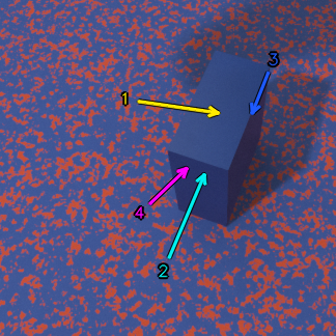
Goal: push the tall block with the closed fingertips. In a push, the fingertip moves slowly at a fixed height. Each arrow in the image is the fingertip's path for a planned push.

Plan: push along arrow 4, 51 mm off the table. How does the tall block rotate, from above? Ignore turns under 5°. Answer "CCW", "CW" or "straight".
straight
